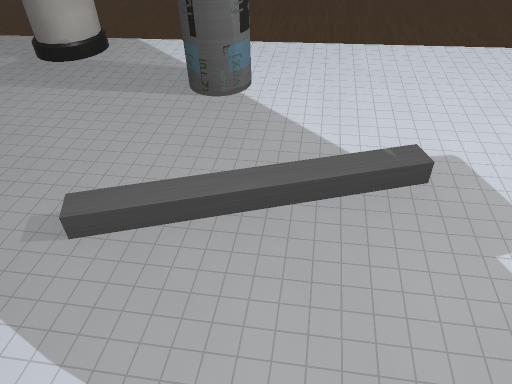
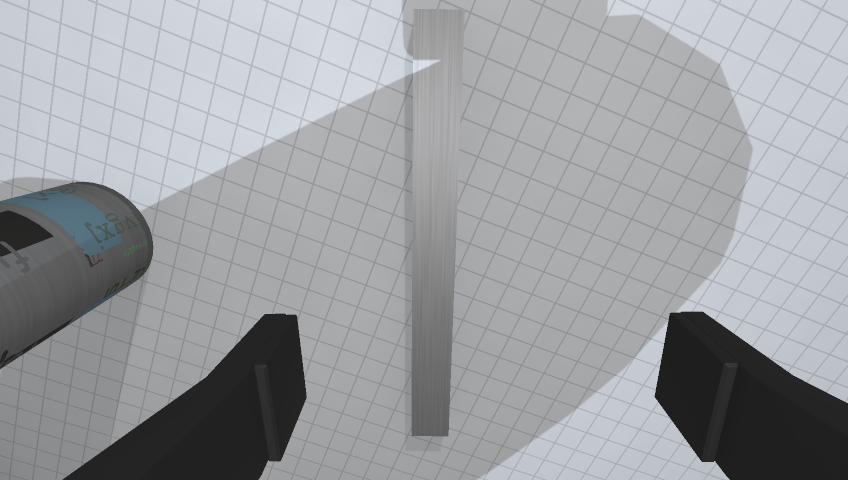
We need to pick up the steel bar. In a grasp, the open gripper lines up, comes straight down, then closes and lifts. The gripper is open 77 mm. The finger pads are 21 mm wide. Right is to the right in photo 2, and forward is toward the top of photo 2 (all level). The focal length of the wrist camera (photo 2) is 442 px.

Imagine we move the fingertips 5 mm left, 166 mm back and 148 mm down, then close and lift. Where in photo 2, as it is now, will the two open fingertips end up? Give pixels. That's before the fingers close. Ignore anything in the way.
(379, 446) and (497, 446)

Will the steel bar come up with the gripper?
No.

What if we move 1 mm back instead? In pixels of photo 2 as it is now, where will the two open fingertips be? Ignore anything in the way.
(303, 361) and (659, 359)

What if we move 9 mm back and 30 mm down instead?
(334, 322) and (603, 320)
